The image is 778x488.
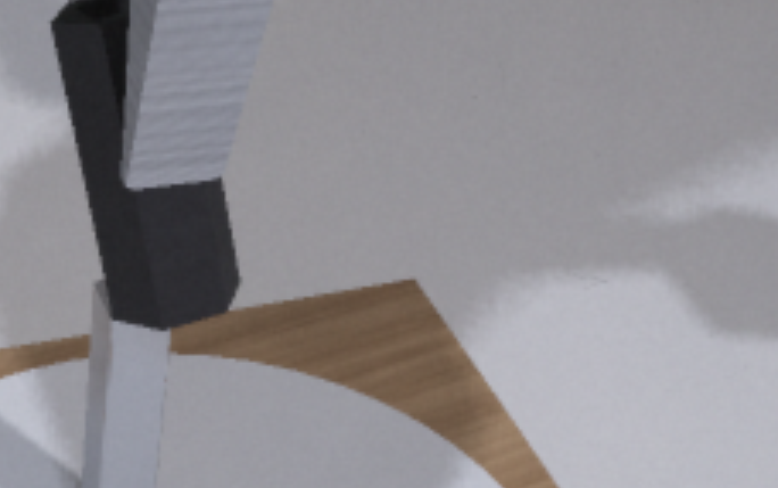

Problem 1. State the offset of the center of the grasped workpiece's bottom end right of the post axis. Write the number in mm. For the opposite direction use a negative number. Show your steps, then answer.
Lower end at [177, 302], post at [132, 296]
Gap along the axis ≈ 3.4 mm
Pushed straight on, it lands at [175, 321]
Its miss has a component of 44.9 px right
Scale that way ≈ 6.9 px/mm
Offset = 44.9 / 6.9 = 6.5 mm
So: 6.5

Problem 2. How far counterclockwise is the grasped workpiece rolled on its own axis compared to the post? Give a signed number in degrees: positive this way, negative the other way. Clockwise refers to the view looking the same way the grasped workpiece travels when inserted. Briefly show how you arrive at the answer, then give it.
Across its lower end, its midline runs from [117, 320] to [237, 285]
Matched to the post, that would run from [117, 320] to [236, 285]
So it's rolled about 1° clockwise
So: -1

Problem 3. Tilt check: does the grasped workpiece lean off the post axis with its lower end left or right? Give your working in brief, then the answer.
Lower end at [177, 302]
30 mm back along its center line: [138, 104]
If it were straight, that would be at [193, 125]
The difference has a component of 56.0 px left
At about 7.4 px/mm, that's 56.0 / 7.4 = 7.6 mm
Its top leans asin(7.6 / 30) = 15° that way, so its lower end points right
So: Right

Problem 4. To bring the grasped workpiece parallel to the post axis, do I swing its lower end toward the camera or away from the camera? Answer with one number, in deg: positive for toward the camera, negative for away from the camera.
-15

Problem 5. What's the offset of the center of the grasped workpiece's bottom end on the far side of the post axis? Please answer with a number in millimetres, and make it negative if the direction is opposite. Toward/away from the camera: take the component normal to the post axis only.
-5.1

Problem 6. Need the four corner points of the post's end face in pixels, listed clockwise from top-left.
[92, 281], [153, 271], [174, 310], [112, 321]
